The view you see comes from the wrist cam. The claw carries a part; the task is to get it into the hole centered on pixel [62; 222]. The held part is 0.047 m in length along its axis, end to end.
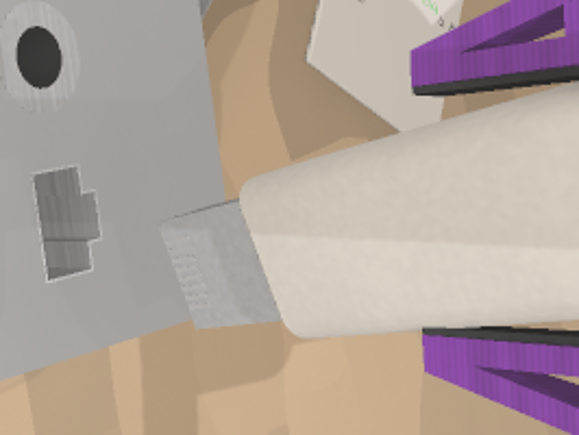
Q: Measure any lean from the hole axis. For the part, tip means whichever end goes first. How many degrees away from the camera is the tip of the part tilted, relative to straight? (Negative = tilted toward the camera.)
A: 17°
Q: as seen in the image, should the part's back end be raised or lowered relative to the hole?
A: it should be lowered.
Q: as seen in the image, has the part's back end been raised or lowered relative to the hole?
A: it's been raised.
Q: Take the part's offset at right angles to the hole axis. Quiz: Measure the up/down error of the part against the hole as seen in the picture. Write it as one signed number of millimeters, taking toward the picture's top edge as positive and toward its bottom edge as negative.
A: -5 mm
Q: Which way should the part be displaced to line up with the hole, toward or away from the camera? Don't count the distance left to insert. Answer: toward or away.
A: toward
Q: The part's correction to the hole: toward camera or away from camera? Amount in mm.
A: Toward camera, 5 mm.
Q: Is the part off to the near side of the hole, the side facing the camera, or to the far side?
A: far
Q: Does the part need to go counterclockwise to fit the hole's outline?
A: No
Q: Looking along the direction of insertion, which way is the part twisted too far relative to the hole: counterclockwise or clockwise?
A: counterclockwise
